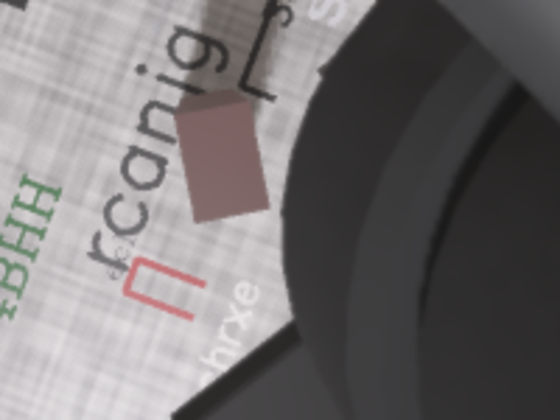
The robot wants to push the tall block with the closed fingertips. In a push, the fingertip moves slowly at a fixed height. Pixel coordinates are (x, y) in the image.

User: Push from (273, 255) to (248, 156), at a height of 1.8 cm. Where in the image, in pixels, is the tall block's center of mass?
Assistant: (216, 142)

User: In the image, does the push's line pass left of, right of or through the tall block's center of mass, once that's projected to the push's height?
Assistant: Right of it

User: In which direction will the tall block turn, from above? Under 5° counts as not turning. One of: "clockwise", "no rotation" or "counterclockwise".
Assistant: counterclockwise
